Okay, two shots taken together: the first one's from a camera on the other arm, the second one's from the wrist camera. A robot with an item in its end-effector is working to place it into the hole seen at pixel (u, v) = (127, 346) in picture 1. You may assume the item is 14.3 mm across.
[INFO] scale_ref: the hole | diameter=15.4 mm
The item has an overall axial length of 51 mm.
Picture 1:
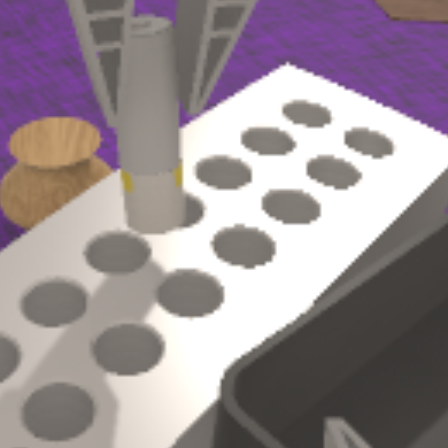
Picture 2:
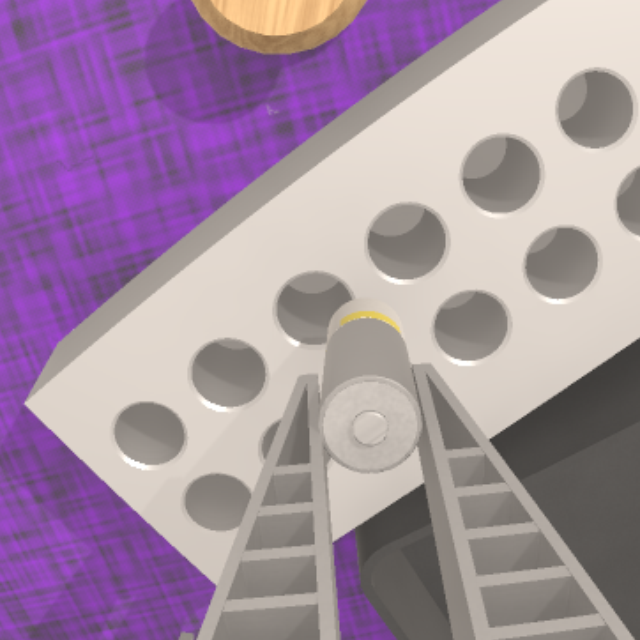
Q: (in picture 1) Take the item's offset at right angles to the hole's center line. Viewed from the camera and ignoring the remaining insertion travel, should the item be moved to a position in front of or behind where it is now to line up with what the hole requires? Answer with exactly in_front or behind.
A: in_front
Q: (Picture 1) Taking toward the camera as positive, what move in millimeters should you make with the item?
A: 33.0 mm
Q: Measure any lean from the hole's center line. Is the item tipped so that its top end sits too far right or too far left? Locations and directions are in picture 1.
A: left
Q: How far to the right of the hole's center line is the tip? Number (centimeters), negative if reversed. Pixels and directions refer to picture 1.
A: 0.61
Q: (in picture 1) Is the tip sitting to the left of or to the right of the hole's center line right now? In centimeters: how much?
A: Right, 0.61 cm
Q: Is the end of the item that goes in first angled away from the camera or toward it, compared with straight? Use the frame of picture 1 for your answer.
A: toward
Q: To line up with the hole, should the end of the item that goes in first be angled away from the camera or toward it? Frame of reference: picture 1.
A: away
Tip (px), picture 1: (155, 220)
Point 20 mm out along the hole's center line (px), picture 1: (127, 282)
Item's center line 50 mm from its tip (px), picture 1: (138, 25)
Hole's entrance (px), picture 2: (297, 450)
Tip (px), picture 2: (365, 334)
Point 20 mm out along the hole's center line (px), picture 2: (298, 502)
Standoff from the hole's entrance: 0.95 cm
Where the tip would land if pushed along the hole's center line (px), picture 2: (361, 315)
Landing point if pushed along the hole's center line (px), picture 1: (154, 249)
